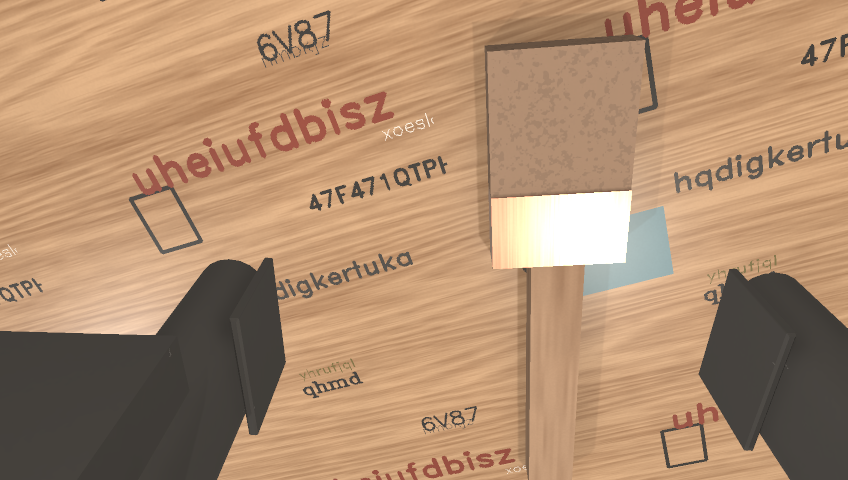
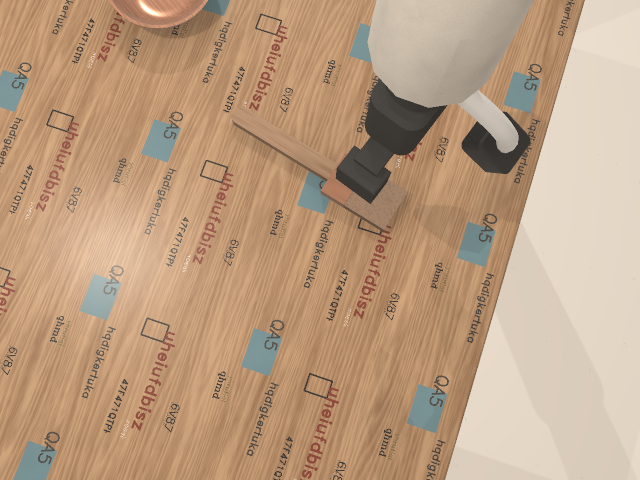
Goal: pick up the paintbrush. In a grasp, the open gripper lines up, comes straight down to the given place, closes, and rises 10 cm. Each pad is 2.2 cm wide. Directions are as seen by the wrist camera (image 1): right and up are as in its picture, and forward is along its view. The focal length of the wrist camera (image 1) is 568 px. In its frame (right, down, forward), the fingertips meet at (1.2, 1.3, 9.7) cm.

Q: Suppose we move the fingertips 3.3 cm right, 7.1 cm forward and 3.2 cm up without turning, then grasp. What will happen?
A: The fingers miss it, and close on air.

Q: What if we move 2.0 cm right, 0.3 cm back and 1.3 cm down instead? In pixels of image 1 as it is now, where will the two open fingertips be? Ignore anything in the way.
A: (396, 393) and (846, 406)
